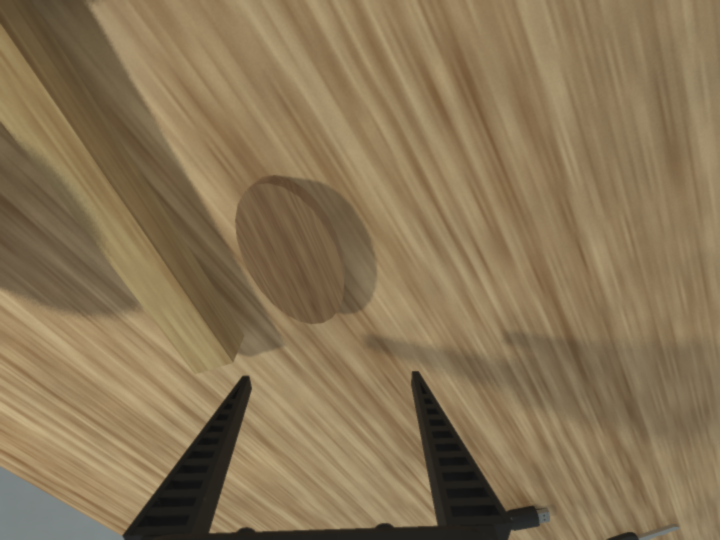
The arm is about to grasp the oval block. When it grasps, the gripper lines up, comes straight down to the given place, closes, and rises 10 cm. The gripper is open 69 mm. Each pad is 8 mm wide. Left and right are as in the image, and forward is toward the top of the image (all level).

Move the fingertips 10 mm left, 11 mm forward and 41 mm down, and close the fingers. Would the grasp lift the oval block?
No
